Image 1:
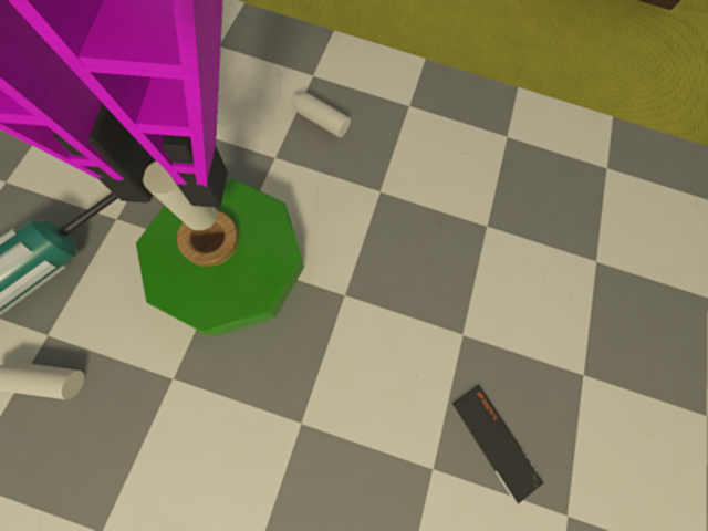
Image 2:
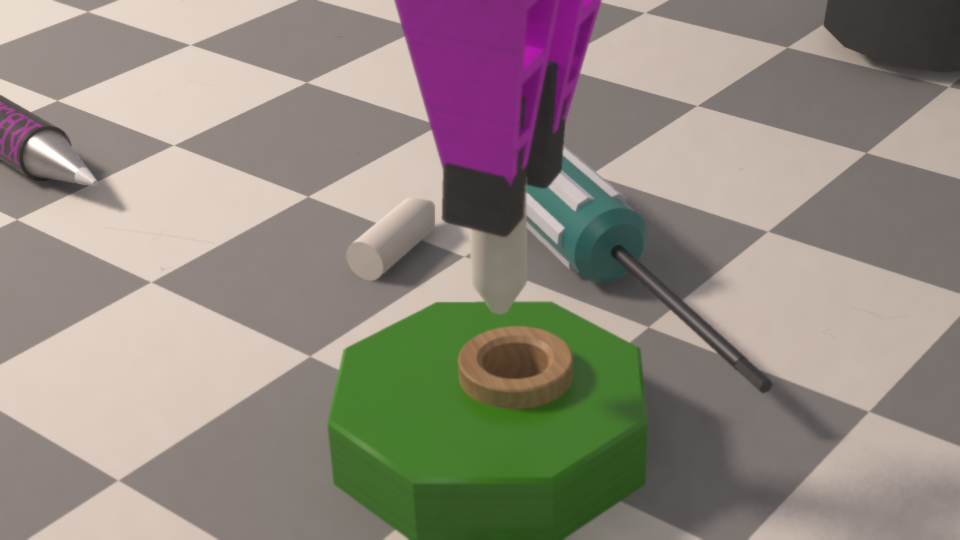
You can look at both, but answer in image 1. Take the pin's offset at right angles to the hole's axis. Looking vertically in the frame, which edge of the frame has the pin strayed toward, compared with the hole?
The bottom edge

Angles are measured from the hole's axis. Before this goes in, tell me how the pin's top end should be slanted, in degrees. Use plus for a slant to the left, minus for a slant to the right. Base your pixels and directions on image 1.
-2.1°

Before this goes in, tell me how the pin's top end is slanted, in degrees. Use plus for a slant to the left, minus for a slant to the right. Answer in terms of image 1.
+2.1°

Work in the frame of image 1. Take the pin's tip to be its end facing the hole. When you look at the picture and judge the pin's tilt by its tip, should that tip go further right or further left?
The tip should go further left.

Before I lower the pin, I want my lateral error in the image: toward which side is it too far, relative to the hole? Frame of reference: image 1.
The right.

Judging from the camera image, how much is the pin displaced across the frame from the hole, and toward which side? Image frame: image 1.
5.8 mm toward the right
